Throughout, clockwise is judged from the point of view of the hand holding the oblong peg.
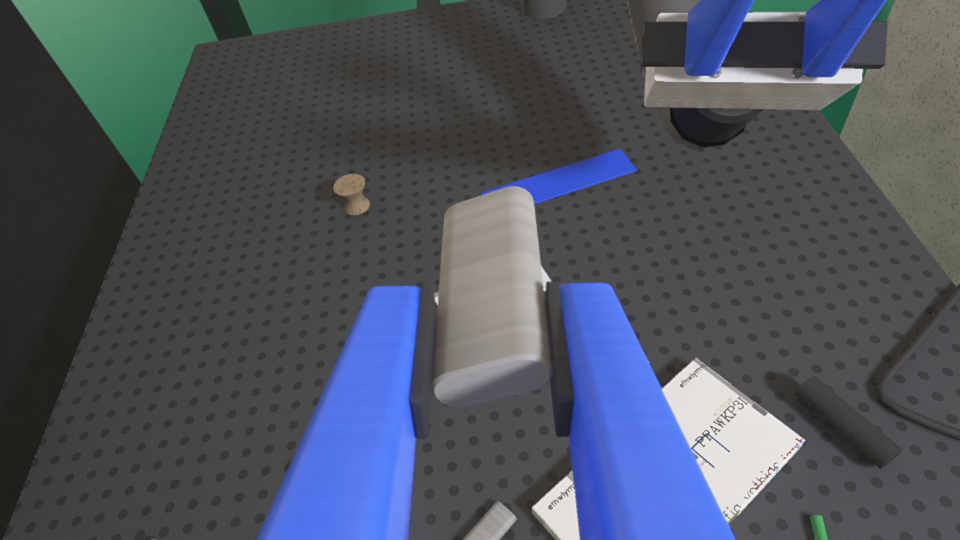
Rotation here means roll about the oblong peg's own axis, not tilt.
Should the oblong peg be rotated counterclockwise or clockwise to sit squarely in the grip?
Clockwise
